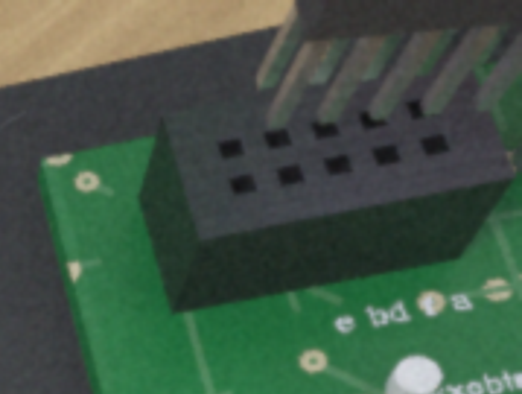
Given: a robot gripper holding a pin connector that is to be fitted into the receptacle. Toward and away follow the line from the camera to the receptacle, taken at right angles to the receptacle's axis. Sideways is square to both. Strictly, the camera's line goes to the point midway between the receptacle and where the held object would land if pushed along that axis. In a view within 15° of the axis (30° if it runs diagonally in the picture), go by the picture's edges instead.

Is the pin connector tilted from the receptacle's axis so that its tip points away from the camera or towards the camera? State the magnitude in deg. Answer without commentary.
4° towards
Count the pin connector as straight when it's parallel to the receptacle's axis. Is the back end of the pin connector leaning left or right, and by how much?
Right, 5°
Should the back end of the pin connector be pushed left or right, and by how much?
Left, 5°
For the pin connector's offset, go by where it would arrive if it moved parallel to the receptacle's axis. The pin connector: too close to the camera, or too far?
Too close
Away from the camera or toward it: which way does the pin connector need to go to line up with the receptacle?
away
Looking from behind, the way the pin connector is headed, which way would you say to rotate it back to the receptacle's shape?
Counterclockwise.
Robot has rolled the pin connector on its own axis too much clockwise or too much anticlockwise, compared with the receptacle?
clockwise
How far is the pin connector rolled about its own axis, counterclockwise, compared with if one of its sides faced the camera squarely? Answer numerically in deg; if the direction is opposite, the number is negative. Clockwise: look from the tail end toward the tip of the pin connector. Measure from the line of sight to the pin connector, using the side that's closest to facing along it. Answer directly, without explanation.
36
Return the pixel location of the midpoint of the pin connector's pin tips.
[372, 93]
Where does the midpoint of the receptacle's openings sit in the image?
[332, 144]
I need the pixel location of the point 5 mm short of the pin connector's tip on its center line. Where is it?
[407, 36]
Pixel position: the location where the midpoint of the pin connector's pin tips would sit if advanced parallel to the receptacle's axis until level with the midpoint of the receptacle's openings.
[329, 180]
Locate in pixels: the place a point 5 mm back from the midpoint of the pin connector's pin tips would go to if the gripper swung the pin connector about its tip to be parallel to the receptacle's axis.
[399, 38]
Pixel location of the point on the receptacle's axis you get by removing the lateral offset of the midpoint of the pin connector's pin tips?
[376, 54]
